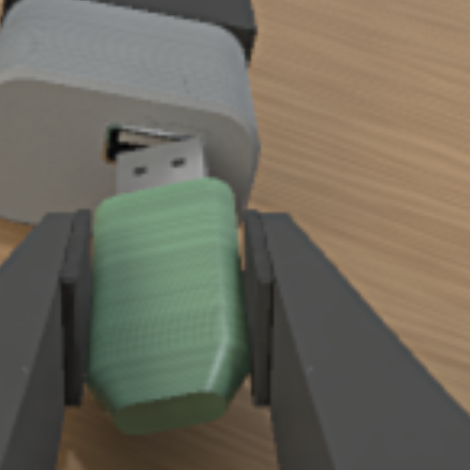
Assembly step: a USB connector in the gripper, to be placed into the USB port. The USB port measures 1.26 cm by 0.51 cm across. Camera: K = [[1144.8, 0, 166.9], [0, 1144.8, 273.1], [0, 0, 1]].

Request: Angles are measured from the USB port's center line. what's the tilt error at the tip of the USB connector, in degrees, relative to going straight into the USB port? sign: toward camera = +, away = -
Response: +7°
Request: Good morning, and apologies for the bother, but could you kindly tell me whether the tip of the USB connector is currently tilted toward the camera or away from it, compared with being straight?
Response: Toward
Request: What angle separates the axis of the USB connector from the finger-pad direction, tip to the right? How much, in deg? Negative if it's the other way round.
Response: -1
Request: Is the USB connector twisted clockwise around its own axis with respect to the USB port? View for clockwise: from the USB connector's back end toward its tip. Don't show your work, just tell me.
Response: No
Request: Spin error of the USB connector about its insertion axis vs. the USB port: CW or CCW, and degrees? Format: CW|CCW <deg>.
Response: CCW 25
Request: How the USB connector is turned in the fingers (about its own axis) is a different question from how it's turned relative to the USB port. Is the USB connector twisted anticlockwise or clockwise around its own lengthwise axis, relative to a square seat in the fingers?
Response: Anticlockwise
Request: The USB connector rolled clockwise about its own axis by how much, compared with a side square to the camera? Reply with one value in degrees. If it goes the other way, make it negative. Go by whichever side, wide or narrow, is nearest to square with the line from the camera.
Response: -12
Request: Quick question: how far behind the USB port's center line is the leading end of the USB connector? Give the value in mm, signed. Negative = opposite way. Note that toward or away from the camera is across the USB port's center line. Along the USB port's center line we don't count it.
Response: 0.6
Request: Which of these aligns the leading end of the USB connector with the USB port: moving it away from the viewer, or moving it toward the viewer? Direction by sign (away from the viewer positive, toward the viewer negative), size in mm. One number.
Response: -0.6
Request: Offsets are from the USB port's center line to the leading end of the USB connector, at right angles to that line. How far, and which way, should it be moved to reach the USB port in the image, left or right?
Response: 1.4 mm left
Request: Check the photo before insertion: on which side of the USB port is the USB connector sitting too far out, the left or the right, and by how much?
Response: The right, 1.4 mm
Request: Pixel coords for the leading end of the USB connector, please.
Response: (162, 157)
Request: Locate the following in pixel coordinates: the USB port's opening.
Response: (152, 150)
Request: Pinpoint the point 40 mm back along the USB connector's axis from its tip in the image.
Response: (168, 351)
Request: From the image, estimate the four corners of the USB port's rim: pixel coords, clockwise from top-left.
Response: (111, 125), (200, 141), (193, 174), (104, 159)
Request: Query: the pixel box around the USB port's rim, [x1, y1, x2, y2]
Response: [104, 125, 200, 174]
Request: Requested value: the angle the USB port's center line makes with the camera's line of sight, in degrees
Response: 25°
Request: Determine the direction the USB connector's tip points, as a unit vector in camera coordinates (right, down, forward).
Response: [-0.02, -0.62, 0.79]
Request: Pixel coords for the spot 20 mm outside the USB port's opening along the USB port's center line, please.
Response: (151, 218)
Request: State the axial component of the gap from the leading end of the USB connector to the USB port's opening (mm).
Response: 1.0 mm
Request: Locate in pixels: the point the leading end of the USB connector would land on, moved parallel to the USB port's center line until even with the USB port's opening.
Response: (162, 154)
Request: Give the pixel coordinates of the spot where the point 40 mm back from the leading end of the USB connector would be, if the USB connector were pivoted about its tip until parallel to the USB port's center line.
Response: (162, 314)
